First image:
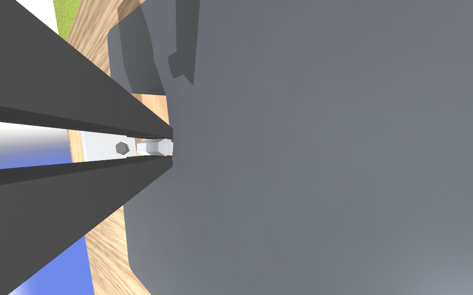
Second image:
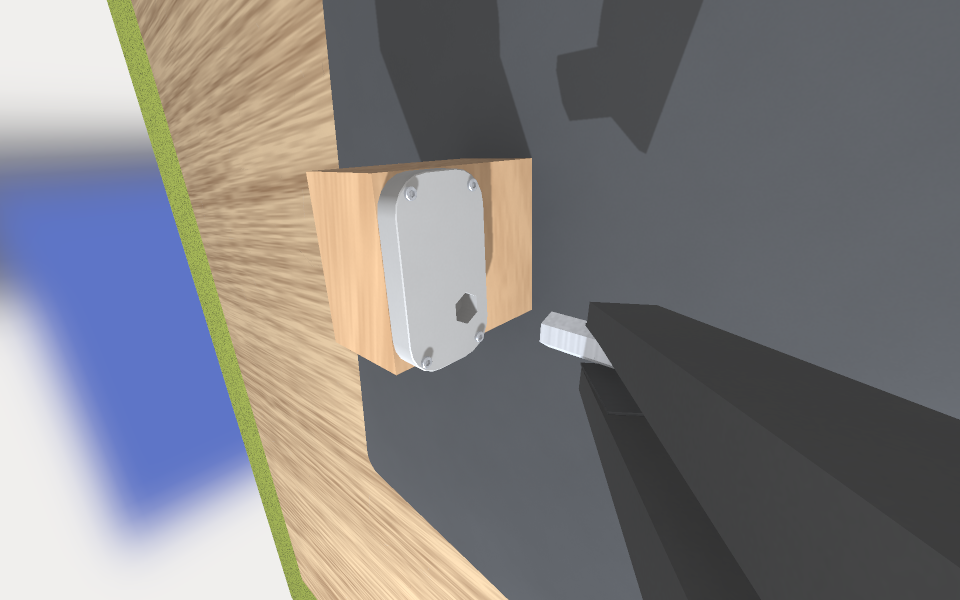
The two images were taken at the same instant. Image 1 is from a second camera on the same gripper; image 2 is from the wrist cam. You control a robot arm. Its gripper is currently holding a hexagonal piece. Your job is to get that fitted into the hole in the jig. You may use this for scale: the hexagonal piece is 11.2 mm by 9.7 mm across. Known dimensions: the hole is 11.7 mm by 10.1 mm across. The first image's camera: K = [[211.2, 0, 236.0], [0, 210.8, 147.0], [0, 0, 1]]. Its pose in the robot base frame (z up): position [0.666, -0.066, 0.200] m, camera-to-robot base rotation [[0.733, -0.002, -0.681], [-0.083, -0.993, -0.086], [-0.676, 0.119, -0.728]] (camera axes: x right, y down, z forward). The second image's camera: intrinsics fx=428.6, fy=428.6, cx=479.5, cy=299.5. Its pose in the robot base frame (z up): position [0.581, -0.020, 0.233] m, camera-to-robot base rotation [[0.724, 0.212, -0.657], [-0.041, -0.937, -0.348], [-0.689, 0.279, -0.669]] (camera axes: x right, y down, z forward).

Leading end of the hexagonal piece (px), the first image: (143, 147)
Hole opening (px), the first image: (122, 148)
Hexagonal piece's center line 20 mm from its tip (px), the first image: (157, 147)
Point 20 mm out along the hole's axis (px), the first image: (132, 148)
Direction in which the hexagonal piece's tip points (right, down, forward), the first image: [-0.73, 0.01, 0.69]
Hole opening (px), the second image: (466, 308)
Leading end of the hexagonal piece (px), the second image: (549, 329)
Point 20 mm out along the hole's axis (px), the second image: (511, 322)
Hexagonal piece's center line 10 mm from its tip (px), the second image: (579, 338)
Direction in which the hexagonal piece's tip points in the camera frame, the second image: [-0.72, -0.21, 0.66]
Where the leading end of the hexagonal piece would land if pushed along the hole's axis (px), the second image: (473, 305)
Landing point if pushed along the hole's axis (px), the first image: (126, 147)
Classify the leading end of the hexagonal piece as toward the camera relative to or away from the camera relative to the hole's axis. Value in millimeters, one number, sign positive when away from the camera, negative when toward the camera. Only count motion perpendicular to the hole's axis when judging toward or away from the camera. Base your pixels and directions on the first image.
3.2
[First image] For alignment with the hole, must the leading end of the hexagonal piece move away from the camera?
No
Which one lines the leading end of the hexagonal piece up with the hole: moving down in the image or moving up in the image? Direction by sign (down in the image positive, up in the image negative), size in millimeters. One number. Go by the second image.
1.5
